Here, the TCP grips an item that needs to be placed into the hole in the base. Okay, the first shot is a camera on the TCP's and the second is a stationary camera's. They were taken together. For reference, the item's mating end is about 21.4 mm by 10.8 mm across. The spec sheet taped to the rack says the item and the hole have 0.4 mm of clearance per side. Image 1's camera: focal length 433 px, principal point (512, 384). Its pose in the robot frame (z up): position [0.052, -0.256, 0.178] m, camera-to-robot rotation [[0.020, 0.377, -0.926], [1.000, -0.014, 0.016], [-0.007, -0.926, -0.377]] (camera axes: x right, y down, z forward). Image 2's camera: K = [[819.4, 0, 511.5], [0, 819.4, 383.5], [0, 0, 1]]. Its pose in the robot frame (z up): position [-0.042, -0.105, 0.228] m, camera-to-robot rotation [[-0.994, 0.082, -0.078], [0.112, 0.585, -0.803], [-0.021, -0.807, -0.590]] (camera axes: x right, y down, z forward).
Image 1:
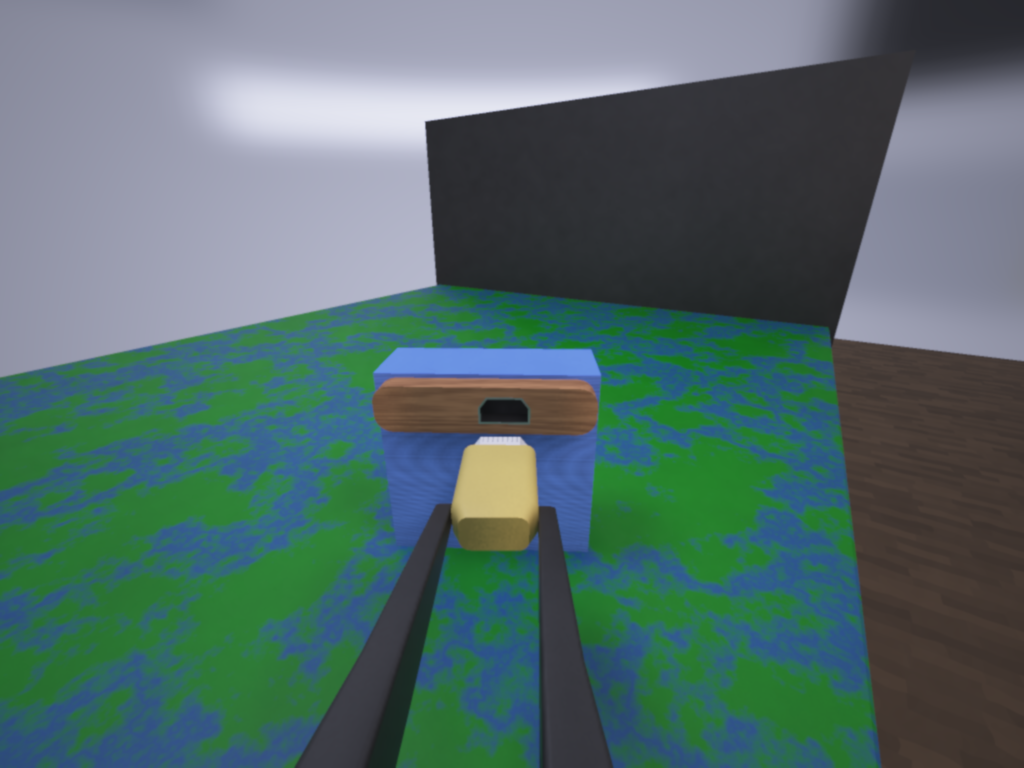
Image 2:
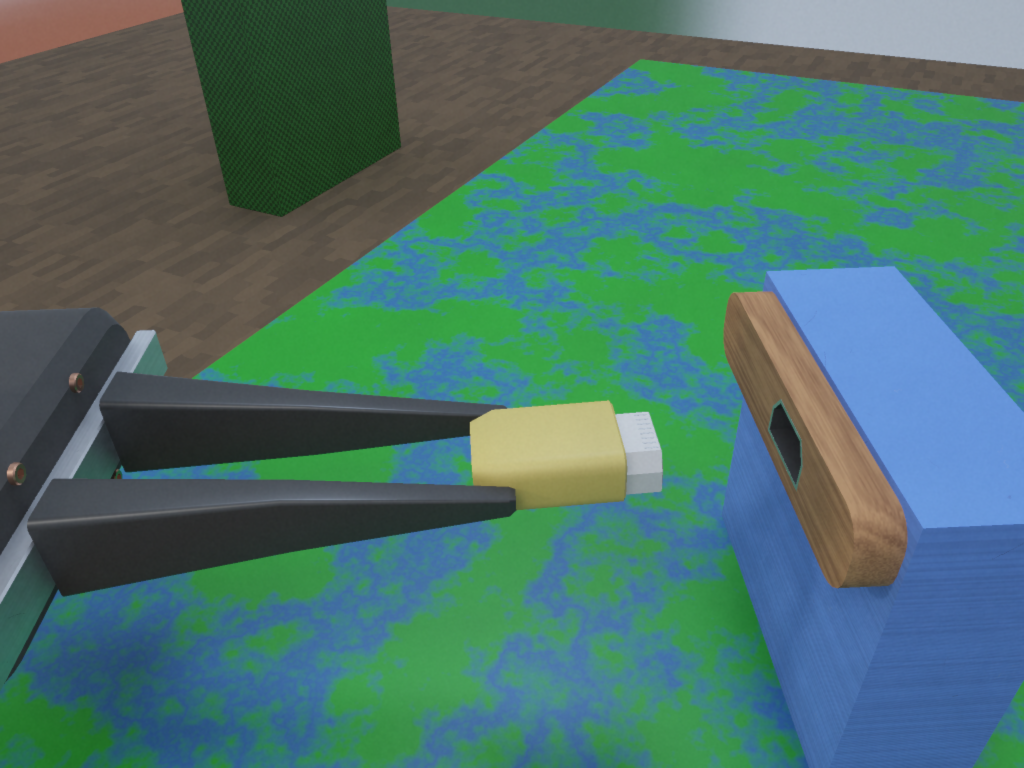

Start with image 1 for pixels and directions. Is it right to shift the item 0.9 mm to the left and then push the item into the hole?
Yes. It's already straight, so go ahead.
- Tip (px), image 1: (500, 448)
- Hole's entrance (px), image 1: (504, 411)
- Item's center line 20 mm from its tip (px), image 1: (498, 480)
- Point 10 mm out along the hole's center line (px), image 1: (502, 420)
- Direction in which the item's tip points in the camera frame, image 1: [0.02, -0.40, 0.92]
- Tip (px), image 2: (653, 446)
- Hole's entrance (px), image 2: (786, 439)
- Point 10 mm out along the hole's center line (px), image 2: (747, 441)
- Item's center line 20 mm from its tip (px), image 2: (575, 453)
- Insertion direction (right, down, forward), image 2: [1.00, -0.04, 0.02]
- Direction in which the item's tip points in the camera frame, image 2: [1.00, -0.08, 0.03]
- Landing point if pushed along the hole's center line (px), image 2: (787, 440)
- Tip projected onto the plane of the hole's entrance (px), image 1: (506, 410)
